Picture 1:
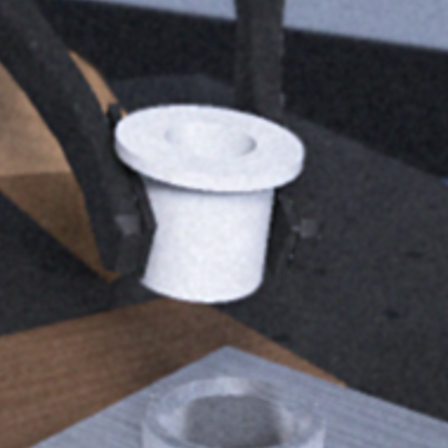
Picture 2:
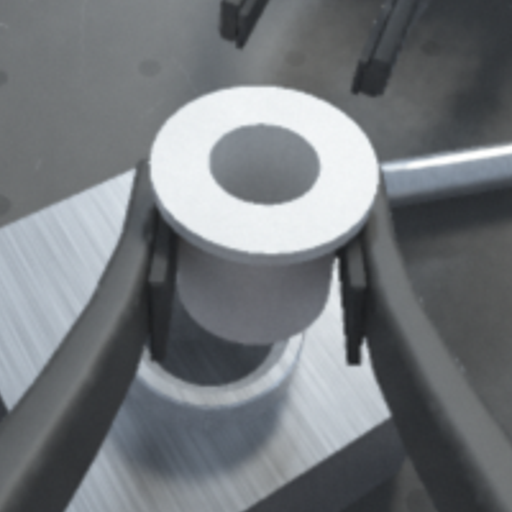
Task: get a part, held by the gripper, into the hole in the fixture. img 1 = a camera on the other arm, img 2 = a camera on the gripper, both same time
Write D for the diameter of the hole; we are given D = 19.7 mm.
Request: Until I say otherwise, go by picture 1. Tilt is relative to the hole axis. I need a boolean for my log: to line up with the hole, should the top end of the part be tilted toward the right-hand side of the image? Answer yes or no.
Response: no

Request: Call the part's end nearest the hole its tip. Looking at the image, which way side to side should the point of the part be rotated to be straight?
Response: Right

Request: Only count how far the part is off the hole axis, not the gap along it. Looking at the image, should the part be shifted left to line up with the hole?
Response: No

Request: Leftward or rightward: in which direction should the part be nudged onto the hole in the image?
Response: Rightward

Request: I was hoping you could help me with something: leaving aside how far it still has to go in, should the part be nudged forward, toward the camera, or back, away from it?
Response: forward

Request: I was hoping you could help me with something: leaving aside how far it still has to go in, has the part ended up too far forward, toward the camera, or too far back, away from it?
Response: back

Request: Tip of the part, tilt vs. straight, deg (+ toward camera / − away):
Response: -5.2°
